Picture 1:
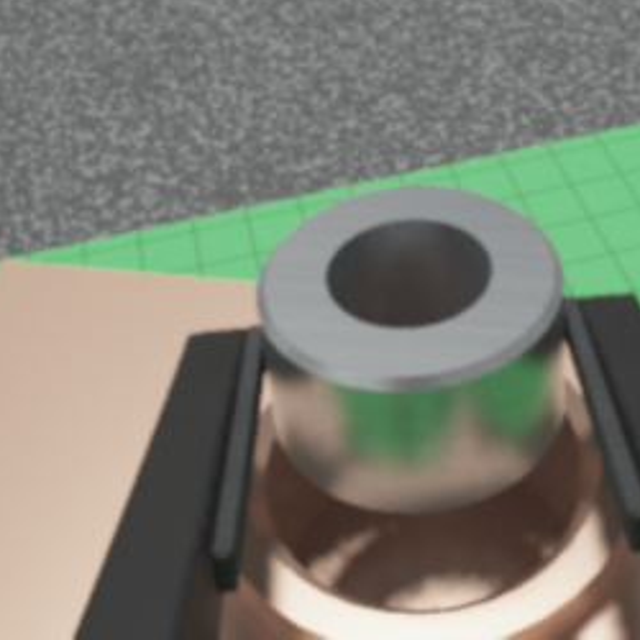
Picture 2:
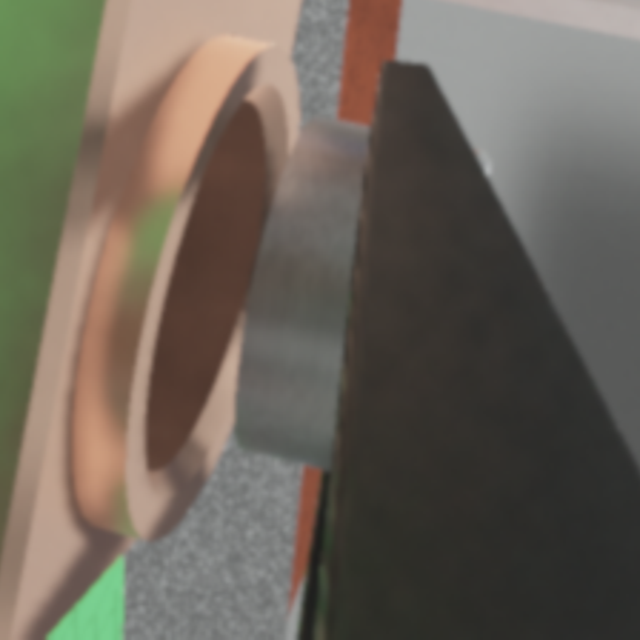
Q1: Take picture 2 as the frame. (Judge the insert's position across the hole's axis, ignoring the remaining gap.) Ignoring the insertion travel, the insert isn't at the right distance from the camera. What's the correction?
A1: Bring it closer to the camera.
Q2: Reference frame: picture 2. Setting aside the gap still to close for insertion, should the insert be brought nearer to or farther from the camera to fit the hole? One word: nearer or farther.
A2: nearer
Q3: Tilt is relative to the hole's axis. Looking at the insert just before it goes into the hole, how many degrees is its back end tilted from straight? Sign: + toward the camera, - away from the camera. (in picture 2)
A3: -2°
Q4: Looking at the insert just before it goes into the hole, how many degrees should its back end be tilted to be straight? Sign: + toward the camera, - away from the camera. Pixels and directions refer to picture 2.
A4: +2°
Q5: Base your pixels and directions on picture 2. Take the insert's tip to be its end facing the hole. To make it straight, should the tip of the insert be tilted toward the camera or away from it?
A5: The tip should be tilted 2° away from the camera.
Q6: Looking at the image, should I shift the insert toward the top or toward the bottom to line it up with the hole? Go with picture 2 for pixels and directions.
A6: Shift it toward the bottom of the image.
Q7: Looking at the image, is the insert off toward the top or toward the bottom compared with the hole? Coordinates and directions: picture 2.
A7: It's off toward the top of the image.
